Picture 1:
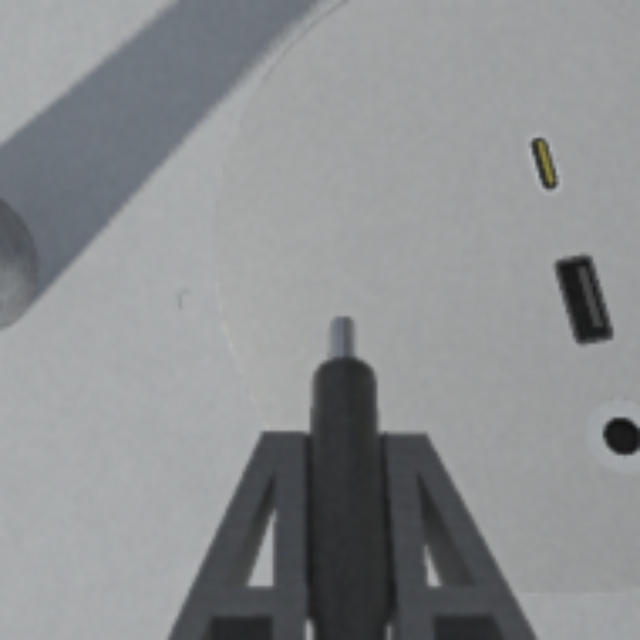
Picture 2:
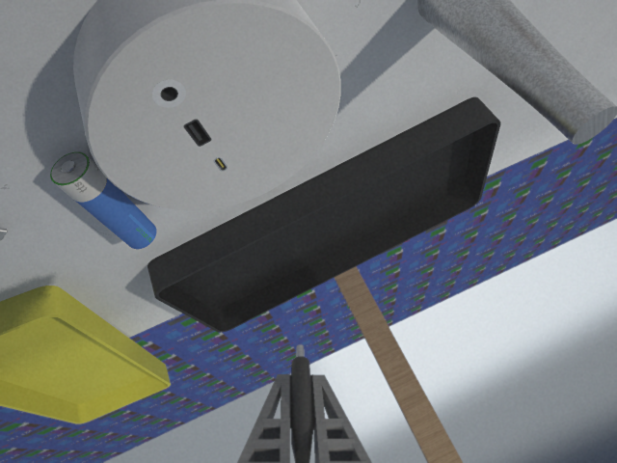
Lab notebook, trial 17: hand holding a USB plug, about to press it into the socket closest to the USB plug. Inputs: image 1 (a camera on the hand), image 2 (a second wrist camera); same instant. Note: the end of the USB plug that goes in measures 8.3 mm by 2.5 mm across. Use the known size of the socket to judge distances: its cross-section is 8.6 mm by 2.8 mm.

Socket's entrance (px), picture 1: (544, 163)
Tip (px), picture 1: (340, 344)
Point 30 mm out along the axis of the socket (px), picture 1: (497, 212)
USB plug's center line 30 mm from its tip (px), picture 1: (349, 621)
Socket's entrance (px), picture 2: (220, 164)
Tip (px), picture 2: (299, 352)
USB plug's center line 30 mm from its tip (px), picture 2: (302, 432)
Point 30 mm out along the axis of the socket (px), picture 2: (242, 215)
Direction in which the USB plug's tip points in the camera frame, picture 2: [-0.04, -0.51, 0.86]
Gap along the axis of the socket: 90.9 mm
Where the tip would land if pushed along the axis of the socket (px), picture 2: (222, 167)
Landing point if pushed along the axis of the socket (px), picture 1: (541, 149)
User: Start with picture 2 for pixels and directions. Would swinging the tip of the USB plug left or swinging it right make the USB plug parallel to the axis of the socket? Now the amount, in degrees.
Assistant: Left, 16°
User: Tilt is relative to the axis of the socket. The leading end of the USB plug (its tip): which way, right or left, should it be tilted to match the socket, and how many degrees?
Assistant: Left, 16°
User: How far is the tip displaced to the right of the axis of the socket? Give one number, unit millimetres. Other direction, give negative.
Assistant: 0.3
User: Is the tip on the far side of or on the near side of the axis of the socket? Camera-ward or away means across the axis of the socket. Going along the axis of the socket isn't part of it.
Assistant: Far side
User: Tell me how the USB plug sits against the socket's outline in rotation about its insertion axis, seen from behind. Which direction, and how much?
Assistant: Clockwise, 24 degrees
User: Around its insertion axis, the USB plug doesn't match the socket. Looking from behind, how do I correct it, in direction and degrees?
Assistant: Counter-clockwise by 24°
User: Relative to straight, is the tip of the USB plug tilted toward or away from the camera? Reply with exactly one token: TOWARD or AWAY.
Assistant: AWAY
